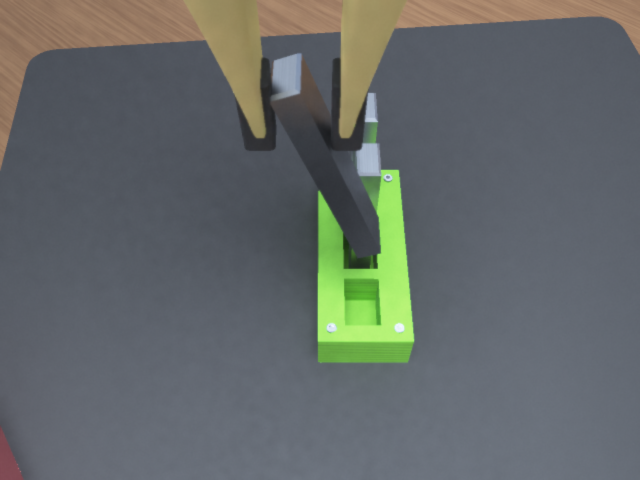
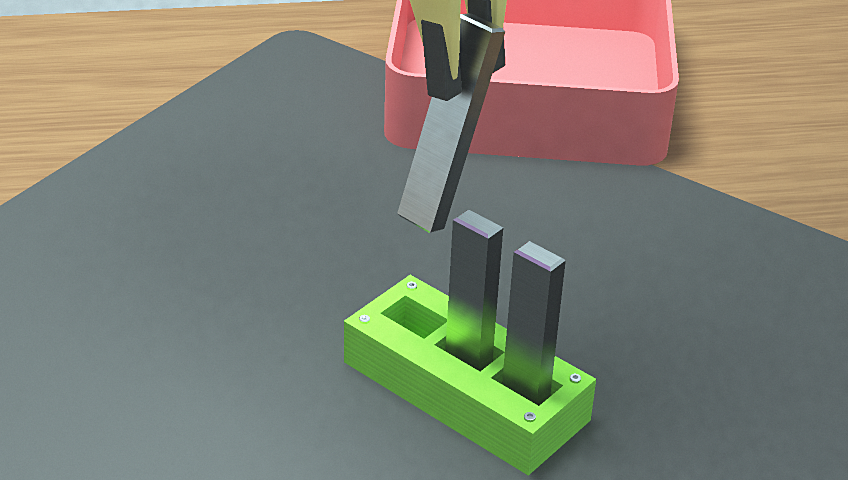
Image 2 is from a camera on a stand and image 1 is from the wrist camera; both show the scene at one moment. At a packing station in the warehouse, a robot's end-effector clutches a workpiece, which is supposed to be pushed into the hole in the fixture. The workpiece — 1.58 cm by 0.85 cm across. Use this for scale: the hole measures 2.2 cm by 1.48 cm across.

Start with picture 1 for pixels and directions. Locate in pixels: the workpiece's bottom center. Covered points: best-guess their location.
(369, 239)

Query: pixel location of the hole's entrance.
(362, 301)

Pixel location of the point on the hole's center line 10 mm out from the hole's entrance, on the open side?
(363, 289)

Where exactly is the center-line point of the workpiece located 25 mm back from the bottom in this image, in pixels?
(347, 196)

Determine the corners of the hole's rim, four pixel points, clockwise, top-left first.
(343, 278), (378, 278), (381, 325), (344, 325)

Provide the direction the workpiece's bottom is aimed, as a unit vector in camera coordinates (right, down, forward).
[0.34, 0.55, 0.76]

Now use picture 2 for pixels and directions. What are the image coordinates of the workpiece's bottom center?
(420, 223)

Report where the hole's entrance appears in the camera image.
(414, 316)

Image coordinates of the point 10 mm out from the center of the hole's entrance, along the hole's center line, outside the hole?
(415, 296)

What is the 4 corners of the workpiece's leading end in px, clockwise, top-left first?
(400, 216), (411, 214), (439, 230), (429, 232)

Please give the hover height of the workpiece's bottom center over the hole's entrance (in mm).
44.6

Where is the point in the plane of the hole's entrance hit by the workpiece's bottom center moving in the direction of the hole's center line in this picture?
(416, 317)

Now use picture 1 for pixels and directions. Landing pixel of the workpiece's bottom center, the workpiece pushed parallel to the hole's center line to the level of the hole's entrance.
(362, 299)

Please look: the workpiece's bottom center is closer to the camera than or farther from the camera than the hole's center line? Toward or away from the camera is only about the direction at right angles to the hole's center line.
farther

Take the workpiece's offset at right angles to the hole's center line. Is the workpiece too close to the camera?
No.

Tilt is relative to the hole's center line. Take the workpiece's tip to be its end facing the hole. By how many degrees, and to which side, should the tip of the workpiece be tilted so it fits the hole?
20° to the left

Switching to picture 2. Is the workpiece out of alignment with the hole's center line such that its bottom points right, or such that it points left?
left

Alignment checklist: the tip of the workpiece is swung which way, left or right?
left

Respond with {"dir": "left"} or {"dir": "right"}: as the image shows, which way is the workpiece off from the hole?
{"dir": "right"}
